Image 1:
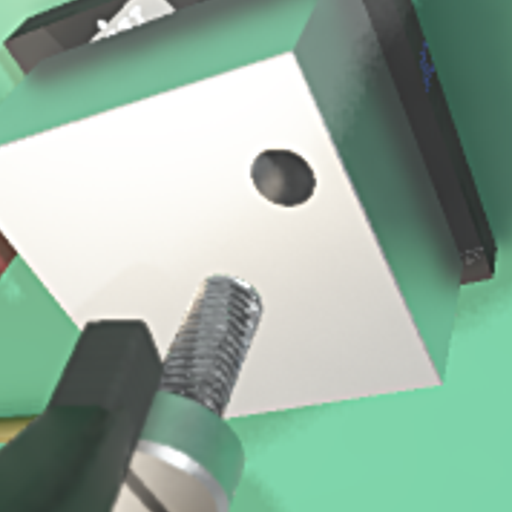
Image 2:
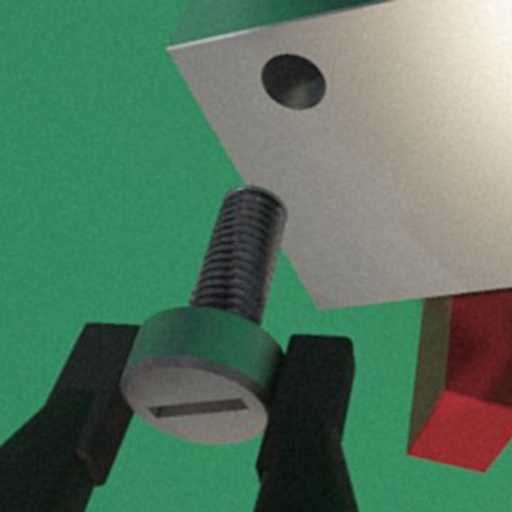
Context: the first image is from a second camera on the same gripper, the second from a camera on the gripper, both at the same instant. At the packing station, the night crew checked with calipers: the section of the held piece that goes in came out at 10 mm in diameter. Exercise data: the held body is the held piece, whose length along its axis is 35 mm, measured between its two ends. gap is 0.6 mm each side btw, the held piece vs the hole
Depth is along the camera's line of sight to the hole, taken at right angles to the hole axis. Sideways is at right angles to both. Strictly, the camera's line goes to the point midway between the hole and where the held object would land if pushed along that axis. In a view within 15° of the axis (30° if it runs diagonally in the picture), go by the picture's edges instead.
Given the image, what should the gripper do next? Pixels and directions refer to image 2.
It's lined up and straight, so guide it straight in.
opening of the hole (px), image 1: (282, 178)
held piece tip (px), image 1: (230, 300)
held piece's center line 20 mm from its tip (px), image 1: (187, 401)
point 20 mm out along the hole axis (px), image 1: (251, 251)
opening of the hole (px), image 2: (293, 82)
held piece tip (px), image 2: (256, 208)
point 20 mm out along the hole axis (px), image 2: (270, 158)
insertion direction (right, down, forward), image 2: [0.08, -0.79, 0.61]
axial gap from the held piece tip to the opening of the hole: 31 mm
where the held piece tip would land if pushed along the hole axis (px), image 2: (294, 82)
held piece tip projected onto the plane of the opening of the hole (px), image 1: (283, 178)
